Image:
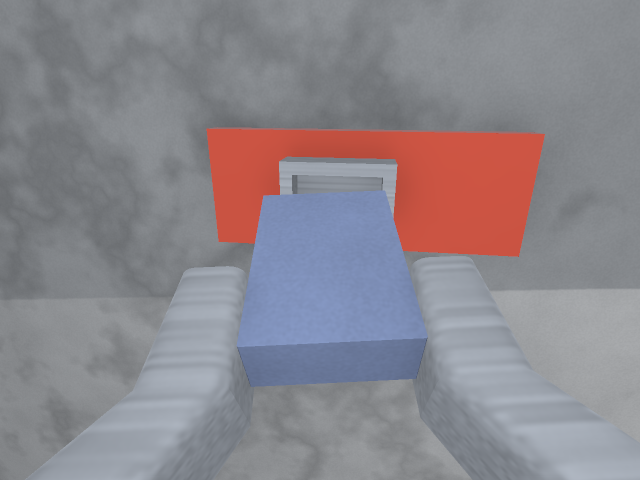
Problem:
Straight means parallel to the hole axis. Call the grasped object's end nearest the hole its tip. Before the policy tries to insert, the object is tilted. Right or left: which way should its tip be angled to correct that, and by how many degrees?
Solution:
Right, 8 degrees
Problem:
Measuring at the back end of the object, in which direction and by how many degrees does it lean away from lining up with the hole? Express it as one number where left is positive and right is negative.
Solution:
-8°
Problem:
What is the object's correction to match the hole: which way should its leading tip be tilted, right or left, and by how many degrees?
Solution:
Right, 8 degrees
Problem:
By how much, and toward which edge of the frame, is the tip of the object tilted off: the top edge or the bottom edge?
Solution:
20° toward the top edge
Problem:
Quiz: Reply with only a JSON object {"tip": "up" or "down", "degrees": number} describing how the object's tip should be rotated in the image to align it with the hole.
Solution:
{"tip": "down", "degrees": 20}
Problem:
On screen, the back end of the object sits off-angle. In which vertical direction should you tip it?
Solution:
Up
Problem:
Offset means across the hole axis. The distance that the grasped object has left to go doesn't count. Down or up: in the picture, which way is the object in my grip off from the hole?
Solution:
up
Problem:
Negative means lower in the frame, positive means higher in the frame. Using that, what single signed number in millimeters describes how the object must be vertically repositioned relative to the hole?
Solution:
-3.1 mm
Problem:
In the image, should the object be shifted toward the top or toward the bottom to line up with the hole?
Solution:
Toward the bottom
